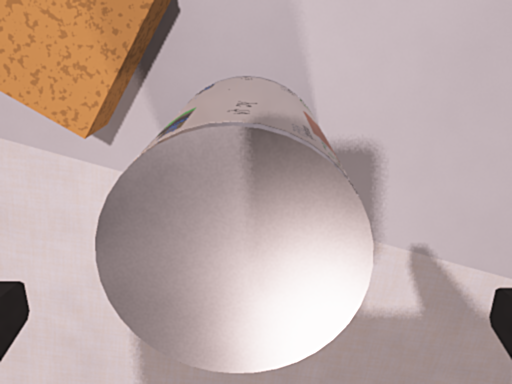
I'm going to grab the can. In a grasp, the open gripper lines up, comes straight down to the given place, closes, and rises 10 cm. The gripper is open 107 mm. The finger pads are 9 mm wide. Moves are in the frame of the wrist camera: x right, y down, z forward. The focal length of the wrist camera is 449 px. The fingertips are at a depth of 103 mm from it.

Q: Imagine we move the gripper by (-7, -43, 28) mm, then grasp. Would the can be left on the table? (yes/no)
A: yes
